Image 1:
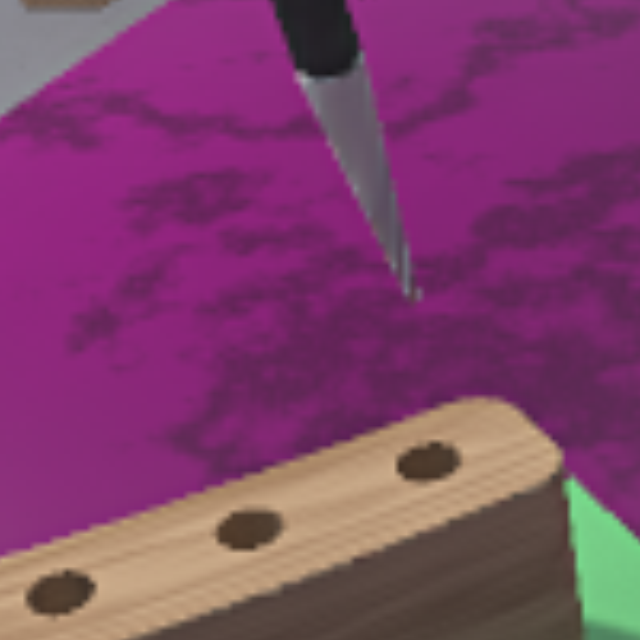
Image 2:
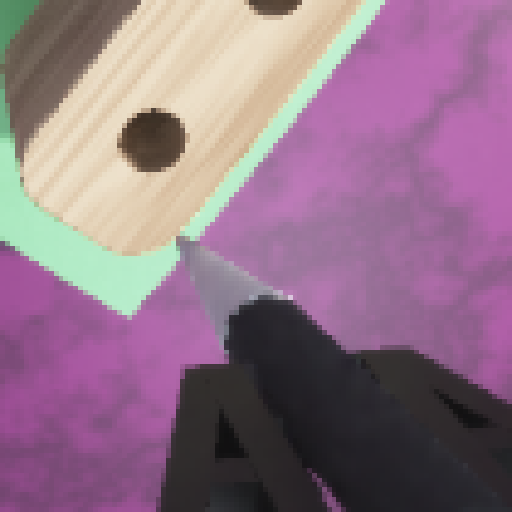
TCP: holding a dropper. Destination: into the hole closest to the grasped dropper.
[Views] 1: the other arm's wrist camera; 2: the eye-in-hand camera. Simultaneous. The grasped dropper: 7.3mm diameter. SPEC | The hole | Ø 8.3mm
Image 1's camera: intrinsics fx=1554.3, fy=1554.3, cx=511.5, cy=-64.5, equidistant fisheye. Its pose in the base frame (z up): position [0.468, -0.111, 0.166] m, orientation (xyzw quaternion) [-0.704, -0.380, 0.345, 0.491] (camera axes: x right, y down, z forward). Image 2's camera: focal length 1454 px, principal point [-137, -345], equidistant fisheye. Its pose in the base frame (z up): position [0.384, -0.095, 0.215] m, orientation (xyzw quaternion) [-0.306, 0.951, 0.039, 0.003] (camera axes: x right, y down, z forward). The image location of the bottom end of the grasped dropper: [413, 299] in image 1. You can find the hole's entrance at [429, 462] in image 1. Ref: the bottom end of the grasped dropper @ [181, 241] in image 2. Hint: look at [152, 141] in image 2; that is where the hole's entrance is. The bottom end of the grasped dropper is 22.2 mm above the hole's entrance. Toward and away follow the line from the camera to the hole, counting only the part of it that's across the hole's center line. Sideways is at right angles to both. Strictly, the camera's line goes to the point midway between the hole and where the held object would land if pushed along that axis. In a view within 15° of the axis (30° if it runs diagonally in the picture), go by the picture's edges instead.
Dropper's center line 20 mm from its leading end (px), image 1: [365, 163]
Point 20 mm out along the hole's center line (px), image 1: [405, 323]
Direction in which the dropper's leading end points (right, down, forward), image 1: [0.23, 0.87, 0.44]
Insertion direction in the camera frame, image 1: [0.11, 0.95, 0.28]
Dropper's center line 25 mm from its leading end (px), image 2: [240, 308]
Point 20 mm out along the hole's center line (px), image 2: [182, 214]
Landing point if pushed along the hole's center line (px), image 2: [149, 157]
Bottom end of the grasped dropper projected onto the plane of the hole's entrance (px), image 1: [439, 453]

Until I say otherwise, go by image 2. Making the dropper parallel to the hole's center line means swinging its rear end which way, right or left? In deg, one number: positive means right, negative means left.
-6

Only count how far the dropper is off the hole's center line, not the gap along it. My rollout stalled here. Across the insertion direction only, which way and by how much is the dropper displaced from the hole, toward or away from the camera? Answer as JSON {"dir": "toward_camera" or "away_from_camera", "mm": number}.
{"dir": "away_from_camera", "mm": 2}

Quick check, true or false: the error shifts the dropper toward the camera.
False

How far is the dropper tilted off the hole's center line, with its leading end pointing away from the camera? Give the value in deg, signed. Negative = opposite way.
11

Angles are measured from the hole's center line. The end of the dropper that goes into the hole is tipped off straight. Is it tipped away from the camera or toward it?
away

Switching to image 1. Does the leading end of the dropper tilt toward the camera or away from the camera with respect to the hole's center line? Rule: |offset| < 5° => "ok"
Away

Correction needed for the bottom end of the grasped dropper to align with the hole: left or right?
Left

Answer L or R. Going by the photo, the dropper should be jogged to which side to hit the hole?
L

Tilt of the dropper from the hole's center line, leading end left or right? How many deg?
8° right

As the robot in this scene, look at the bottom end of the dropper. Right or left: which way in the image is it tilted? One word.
right
